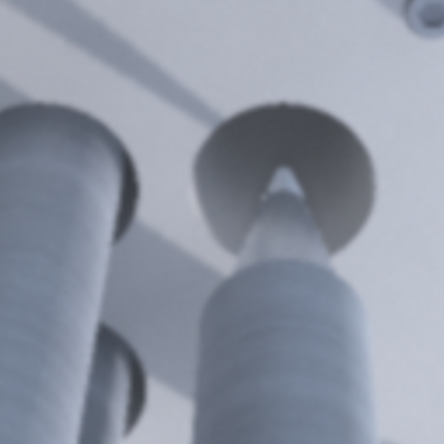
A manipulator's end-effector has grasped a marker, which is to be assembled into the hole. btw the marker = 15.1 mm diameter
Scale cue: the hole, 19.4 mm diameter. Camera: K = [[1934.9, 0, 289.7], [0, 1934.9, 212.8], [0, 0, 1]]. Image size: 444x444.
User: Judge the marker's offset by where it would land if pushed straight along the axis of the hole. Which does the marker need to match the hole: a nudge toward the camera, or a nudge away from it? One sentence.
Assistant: It needs a nudge away from the camera.

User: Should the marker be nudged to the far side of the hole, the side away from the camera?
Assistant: Yes
